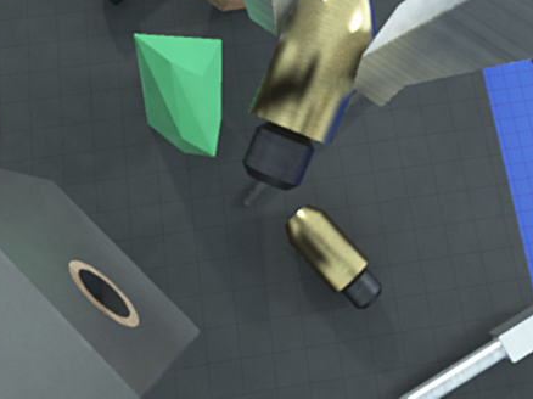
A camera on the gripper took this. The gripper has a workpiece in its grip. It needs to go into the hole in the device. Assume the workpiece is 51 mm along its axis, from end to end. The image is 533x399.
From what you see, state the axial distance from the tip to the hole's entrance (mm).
44.4 mm
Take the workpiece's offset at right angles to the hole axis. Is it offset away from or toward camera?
Toward
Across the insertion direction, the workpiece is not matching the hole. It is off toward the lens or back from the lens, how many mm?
Toward the lens, 2.6 mm.
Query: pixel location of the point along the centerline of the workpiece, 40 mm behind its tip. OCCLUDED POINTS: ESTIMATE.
[329, 32]
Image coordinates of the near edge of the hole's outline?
[96, 300]
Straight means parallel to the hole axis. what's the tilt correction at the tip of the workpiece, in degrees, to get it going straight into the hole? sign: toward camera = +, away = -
+8°
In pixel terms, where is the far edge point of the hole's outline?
[112, 287]
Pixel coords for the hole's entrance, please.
[104, 293]
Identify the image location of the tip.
[267, 182]
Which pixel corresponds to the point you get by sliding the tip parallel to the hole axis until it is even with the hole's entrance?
[133, 325]
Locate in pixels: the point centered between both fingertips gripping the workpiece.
[331, 38]
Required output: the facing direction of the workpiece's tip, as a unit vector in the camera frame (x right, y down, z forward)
[-0.38, 0.92, -0.06]
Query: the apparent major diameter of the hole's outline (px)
68 px
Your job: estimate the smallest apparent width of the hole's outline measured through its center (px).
20 px
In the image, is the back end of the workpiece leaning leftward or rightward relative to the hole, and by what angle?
Leftward, 21°
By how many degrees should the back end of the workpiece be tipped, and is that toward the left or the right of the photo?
21°, toward the right.
